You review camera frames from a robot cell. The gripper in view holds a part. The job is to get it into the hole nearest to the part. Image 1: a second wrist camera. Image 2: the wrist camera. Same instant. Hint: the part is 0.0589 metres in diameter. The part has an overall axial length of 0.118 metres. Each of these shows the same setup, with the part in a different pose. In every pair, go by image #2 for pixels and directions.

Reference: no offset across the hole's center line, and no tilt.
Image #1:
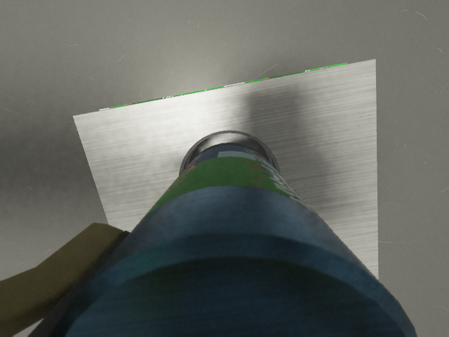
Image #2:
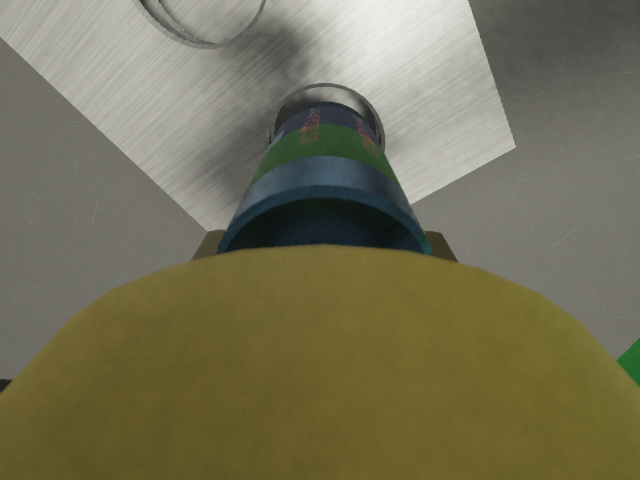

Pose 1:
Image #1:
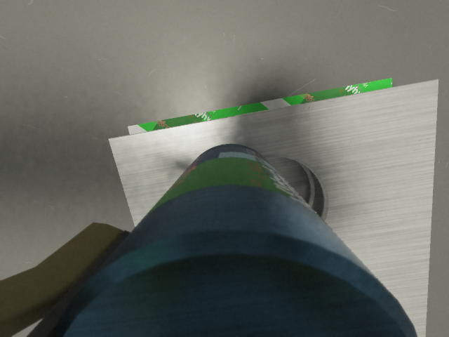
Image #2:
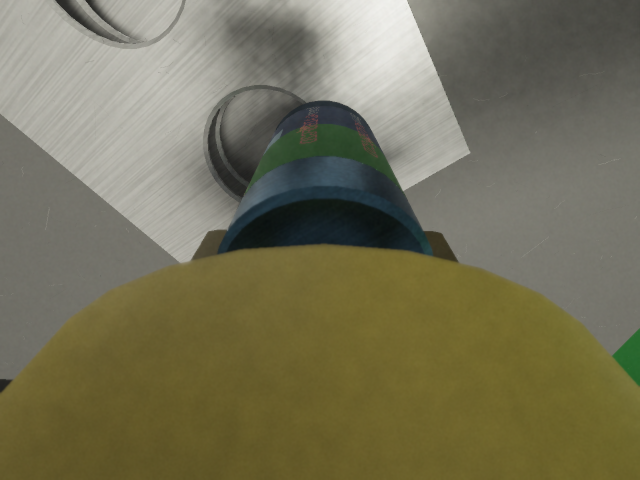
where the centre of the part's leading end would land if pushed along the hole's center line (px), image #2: (323, 156)

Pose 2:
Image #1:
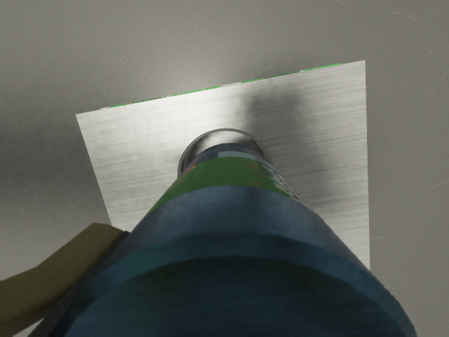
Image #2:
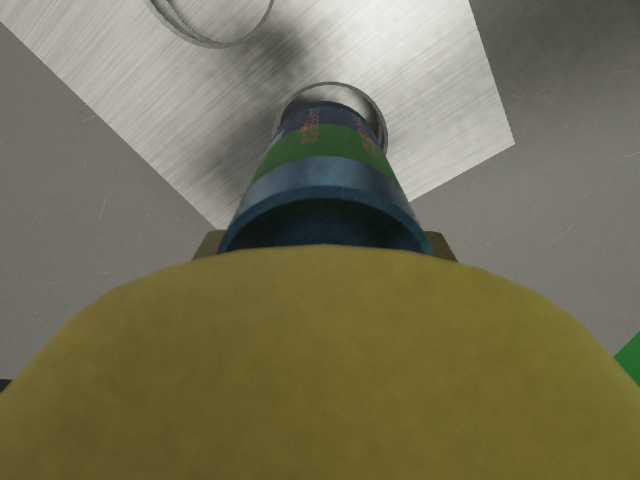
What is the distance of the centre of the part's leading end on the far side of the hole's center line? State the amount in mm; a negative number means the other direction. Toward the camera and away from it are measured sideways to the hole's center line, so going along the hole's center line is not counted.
0
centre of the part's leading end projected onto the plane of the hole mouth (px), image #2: (324, 146)

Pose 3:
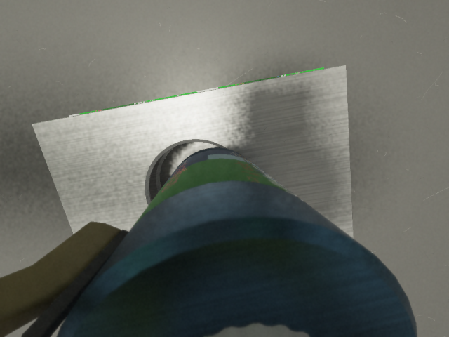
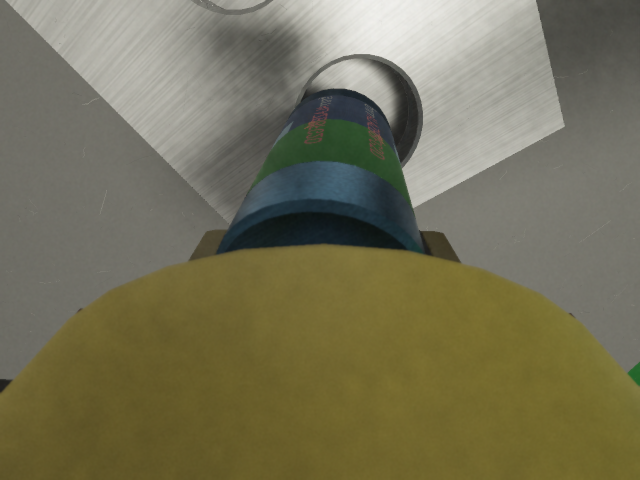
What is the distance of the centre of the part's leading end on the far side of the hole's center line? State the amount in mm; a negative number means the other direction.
4
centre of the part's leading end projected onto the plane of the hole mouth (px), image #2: (336, 142)

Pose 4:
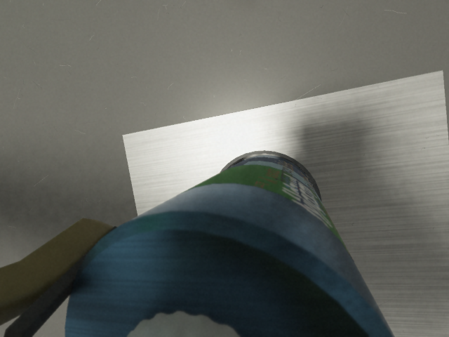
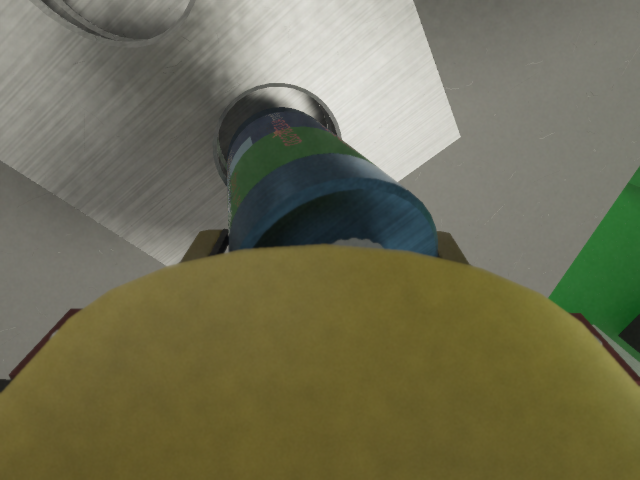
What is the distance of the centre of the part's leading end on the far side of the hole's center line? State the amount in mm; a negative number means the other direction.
4
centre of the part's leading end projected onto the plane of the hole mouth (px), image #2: (281, 161)
